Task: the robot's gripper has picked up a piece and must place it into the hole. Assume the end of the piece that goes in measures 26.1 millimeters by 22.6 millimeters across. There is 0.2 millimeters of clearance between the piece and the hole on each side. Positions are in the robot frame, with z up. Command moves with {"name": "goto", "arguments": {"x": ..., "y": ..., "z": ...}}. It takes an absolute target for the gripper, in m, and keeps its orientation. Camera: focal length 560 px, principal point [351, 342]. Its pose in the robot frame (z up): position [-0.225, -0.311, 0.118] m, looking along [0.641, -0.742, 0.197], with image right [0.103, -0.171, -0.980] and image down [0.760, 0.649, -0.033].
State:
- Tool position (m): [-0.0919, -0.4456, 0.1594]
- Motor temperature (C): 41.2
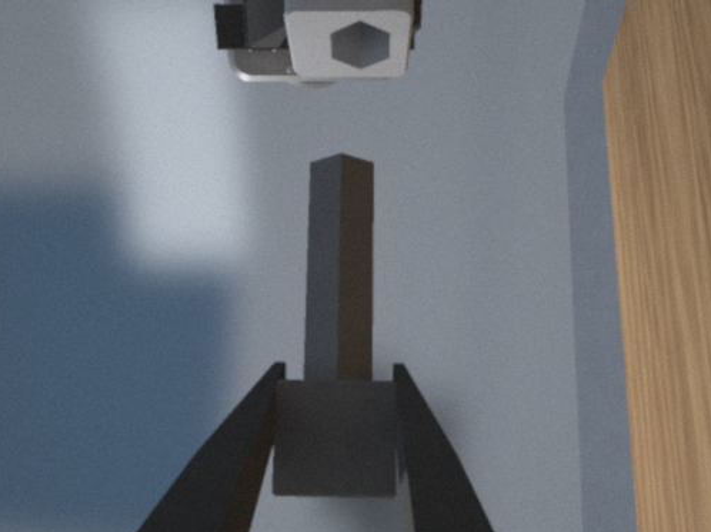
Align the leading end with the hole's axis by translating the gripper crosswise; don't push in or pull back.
{"name": "goto", "arguments": {"x": -0.0893, "y": -0.4481, "z": 0.1541}}
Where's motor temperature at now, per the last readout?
41.2 C
